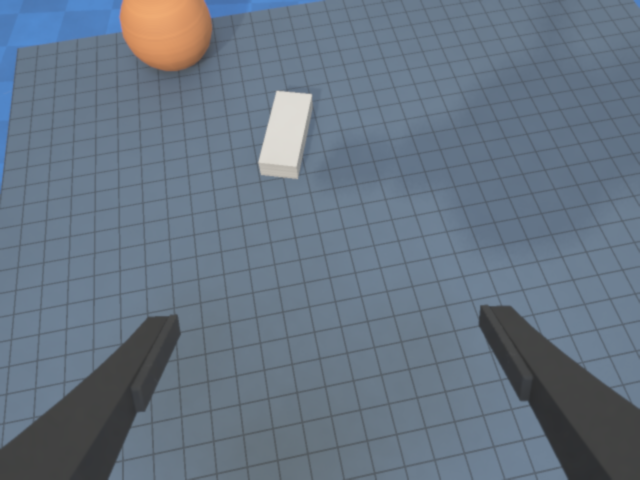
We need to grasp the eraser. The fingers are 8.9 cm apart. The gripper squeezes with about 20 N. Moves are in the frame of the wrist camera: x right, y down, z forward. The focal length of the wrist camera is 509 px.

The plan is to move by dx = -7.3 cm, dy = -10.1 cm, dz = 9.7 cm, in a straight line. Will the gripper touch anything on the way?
No.
